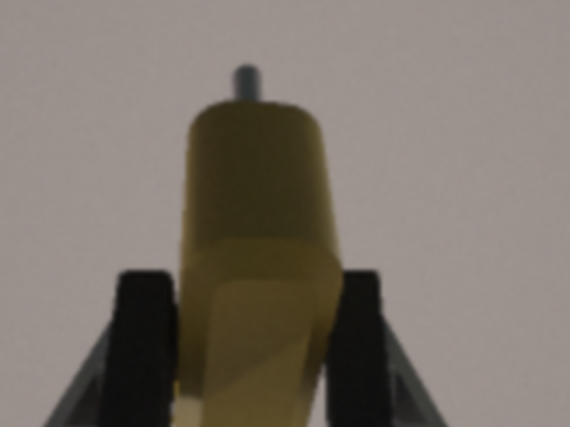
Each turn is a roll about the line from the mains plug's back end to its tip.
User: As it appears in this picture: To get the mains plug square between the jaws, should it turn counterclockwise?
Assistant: Yes

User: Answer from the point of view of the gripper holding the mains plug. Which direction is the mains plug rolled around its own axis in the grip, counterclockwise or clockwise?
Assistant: Clockwise

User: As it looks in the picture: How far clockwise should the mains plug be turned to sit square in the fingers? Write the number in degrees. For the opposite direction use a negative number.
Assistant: -6.9
